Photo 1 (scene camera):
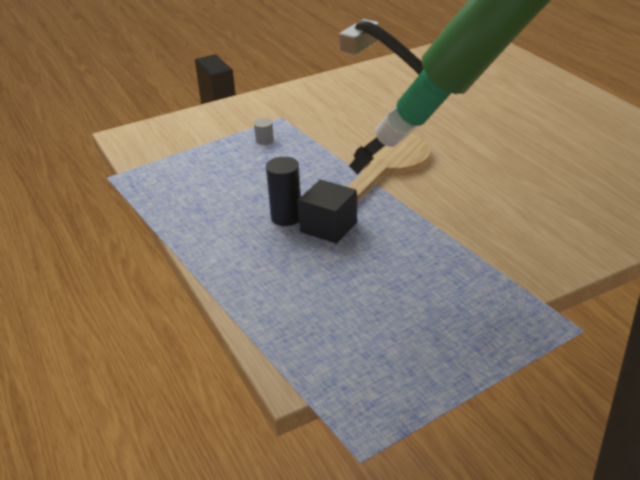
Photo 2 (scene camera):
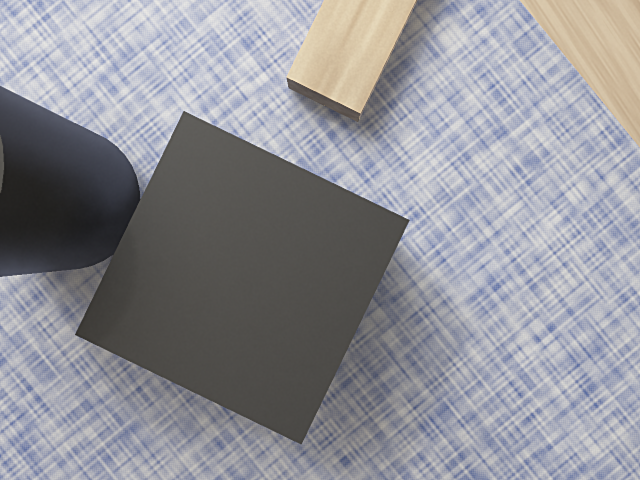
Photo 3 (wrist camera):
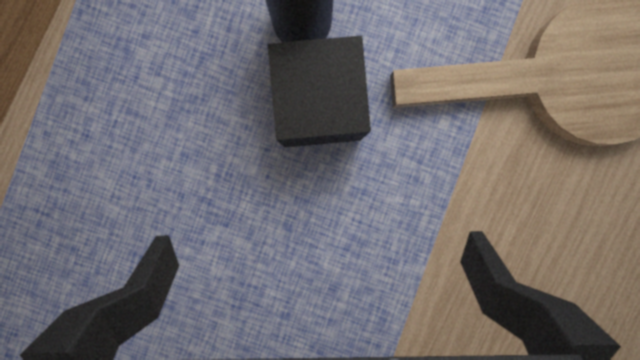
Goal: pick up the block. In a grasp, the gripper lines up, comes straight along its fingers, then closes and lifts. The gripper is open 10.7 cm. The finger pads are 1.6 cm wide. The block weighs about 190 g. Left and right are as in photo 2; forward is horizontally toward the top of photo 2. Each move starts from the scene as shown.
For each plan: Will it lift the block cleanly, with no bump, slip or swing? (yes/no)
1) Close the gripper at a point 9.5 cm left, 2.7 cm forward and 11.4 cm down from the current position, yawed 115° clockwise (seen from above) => no
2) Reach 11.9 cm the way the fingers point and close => yes
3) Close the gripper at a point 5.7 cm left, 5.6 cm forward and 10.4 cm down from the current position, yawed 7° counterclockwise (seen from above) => yes
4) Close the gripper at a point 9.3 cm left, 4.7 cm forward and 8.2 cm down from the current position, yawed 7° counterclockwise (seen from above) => no
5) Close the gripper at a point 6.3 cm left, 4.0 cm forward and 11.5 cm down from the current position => yes
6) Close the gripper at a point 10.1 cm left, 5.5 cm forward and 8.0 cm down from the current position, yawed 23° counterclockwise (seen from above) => no
